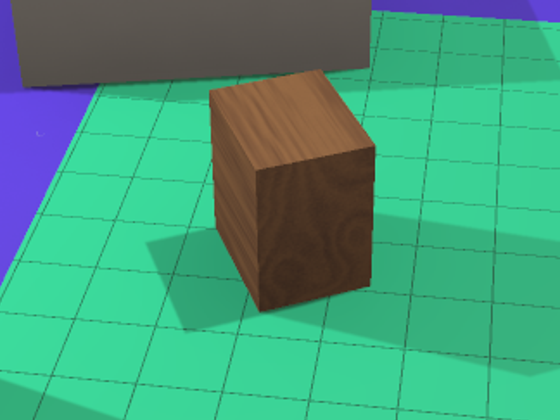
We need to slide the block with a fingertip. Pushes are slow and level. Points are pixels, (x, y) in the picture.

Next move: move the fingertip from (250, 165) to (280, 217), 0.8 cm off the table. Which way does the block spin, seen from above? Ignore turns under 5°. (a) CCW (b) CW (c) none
c
